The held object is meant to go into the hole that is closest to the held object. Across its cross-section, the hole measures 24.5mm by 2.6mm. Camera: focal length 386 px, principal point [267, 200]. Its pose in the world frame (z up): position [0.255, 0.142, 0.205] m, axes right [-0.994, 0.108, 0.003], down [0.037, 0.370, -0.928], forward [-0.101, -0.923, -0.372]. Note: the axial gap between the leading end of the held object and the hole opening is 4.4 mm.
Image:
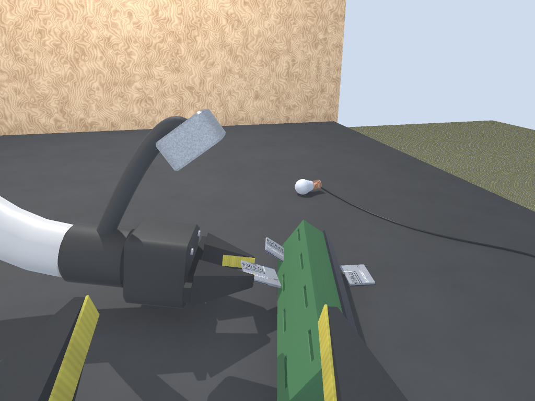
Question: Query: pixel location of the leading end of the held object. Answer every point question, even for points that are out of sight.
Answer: [277, 278]

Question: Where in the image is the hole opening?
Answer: [283, 282]

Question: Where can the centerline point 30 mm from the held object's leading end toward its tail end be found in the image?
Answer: [245, 269]

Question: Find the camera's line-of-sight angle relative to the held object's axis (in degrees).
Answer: 64°

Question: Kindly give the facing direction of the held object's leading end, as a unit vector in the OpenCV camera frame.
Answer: [0.88, 0.30, 0.37]

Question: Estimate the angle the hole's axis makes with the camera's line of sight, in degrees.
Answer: 71°

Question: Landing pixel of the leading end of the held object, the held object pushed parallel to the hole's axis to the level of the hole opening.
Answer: [281, 280]

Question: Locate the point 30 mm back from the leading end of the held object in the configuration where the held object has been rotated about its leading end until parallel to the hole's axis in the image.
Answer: [247, 260]

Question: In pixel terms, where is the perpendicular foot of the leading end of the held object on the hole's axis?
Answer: [279, 279]

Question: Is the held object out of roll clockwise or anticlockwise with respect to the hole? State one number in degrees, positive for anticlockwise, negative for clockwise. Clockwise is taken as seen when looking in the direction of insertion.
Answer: 4

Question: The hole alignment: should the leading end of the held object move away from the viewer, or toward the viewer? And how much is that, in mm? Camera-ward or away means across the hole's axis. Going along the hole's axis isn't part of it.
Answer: Hard to tell from this view: probably between 11 mm toward and 1 mm toward. I'd look again from closer, or from another side.

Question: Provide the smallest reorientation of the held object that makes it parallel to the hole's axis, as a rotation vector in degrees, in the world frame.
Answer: [7, -10, -12]

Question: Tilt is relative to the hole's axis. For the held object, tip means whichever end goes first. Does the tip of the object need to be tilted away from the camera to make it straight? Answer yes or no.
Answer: no

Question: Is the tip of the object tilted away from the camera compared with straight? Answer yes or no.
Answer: yes

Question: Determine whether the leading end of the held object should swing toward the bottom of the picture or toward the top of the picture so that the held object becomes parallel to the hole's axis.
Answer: Down

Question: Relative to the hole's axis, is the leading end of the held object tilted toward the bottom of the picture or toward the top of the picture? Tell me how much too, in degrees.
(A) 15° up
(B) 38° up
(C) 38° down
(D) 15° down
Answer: A

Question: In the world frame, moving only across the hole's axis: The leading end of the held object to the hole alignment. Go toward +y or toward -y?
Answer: +y

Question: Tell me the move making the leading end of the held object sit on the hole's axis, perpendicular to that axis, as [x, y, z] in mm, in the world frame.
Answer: [-0.6, 5.1, 1.8]
